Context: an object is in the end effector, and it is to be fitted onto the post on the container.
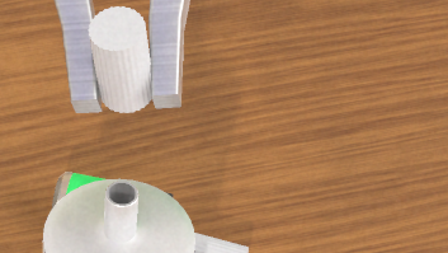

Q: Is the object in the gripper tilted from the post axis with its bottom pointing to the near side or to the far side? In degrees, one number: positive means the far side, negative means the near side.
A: 5
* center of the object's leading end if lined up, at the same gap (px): (127, 106)
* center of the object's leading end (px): (127, 91)
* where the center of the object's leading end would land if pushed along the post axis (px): (122, 178)
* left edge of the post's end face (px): (105, 192)
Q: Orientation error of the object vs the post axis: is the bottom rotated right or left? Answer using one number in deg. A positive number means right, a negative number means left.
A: 8
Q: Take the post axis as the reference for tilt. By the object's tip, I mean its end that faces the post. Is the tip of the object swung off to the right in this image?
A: Yes.
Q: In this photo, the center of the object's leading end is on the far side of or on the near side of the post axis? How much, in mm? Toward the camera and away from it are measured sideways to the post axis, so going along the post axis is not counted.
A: far side, 6 mm
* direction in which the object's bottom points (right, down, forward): [0.08, 0.49, 0.87]
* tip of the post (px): (122, 193)
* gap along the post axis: 42 mm
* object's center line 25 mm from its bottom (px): (118, 38)
